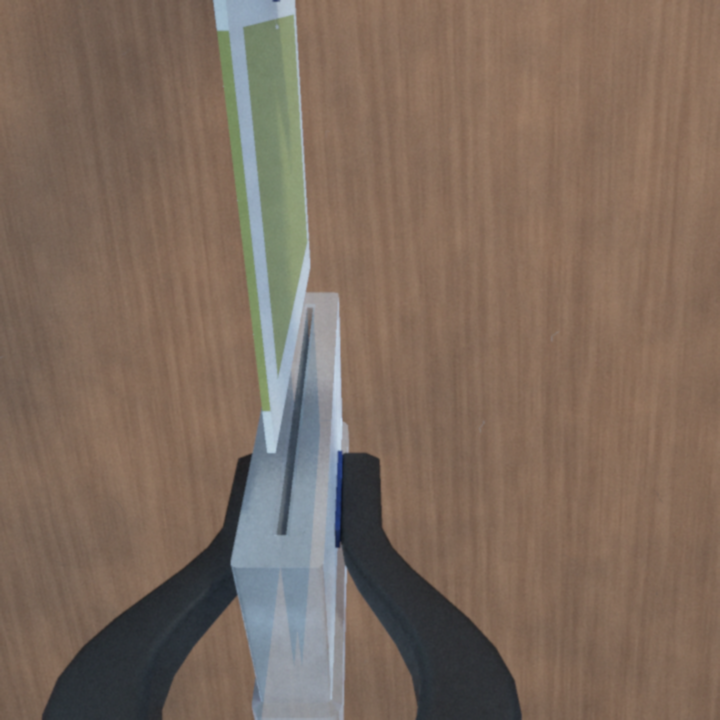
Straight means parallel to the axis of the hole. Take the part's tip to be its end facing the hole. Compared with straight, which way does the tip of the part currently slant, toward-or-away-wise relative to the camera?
Toward the camera
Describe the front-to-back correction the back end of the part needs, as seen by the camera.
Leaning toward the camera
